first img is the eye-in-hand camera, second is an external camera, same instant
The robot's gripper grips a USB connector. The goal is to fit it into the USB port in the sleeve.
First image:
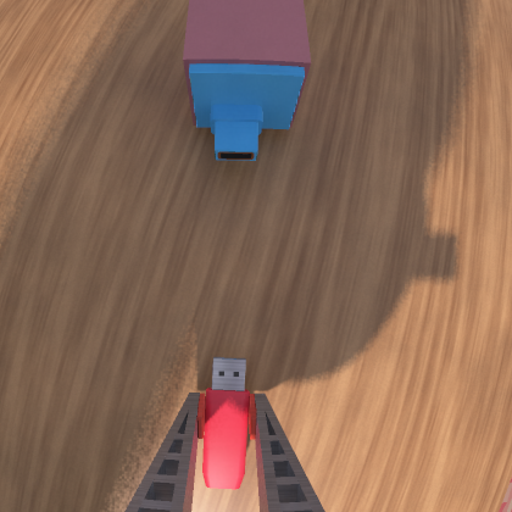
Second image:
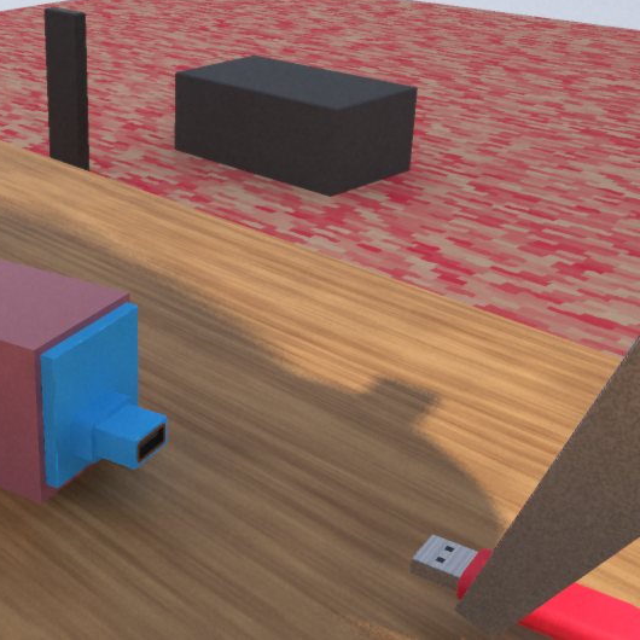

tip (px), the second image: (420, 552)
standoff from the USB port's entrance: 77.6 mm
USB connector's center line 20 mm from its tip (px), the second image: (503, 586)
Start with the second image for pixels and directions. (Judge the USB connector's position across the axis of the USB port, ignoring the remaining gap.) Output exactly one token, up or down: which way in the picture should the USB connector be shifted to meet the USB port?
up
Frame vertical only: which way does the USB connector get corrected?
Toward the top
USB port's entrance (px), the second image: (151, 442)
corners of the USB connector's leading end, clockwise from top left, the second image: (432, 533), (429, 548), (409, 573), (411, 557)
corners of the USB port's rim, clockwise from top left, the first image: (220, 153), (251, 153), (251, 158), (220, 158)
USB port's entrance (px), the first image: (235, 155)
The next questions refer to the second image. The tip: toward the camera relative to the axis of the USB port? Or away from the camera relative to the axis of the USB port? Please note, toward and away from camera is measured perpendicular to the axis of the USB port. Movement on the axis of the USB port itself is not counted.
away
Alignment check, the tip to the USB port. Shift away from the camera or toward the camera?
toward
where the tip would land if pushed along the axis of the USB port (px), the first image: (232, 160)
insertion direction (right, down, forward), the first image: [0.01, -0.98, 0.19]
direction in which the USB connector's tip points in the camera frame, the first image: [0.05, -0.99, 0.16]
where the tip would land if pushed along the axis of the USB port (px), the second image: (148, 457)
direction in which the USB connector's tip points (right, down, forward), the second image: [-0.77, -0.26, 0.58]
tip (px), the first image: (229, 357)
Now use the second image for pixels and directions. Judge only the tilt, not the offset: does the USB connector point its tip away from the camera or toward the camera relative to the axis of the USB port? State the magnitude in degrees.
away, 1°
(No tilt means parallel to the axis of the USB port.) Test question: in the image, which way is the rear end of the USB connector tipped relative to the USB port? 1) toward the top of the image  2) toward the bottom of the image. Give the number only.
2
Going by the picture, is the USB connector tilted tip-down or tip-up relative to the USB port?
tip-up
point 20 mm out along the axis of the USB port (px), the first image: (235, 203)
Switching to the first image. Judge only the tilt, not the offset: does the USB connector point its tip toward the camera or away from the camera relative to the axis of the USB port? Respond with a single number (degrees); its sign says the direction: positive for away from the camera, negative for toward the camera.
-1
